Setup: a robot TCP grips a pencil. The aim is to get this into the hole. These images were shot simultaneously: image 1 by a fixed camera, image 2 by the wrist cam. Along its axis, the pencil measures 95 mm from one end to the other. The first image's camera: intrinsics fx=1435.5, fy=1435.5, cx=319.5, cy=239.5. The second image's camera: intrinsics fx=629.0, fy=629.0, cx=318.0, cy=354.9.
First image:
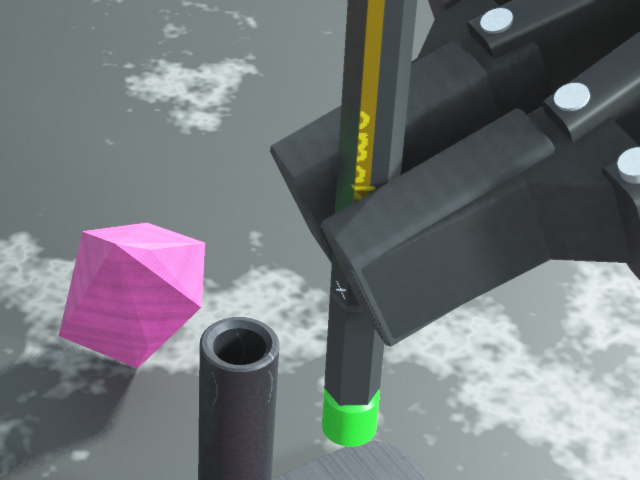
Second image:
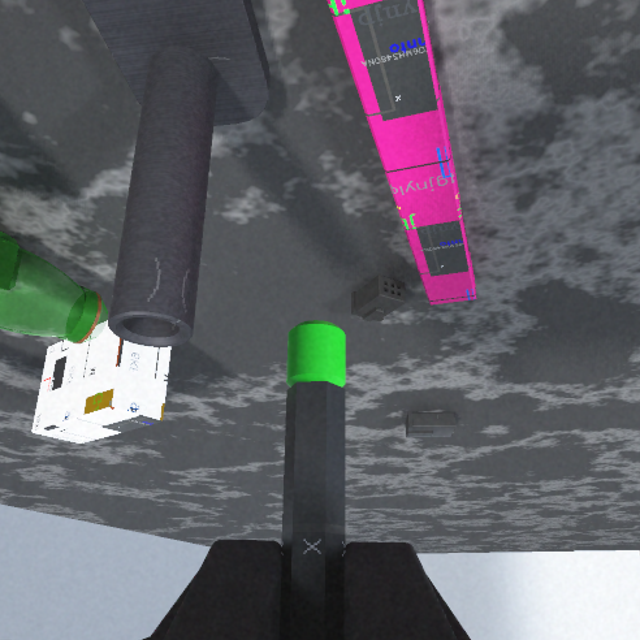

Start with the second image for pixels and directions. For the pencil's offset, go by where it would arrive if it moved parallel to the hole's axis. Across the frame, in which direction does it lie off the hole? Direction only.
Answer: right
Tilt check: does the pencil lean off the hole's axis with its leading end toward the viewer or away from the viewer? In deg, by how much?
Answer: 1° toward
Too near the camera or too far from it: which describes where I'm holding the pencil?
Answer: Too near the camera.
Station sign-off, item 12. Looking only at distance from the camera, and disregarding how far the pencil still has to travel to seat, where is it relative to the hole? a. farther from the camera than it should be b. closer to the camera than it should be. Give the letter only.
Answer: b
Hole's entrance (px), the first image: (239, 342)
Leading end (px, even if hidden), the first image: (348, 430)
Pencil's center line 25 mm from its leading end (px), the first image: (358, 312)
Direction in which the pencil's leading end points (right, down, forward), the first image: [-0.04, 0.77, 0.64]
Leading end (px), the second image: (316, 329)
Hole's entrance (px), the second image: (150, 331)
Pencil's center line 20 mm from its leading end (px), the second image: (314, 462)
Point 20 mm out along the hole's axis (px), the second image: (135, 453)
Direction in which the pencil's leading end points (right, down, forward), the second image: [0.01, -0.93, 0.36]
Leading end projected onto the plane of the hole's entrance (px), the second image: (316, 313)
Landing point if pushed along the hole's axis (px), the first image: (347, 441)
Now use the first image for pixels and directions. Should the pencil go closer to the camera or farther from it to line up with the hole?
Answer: Farther
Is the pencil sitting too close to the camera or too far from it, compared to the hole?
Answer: Too close
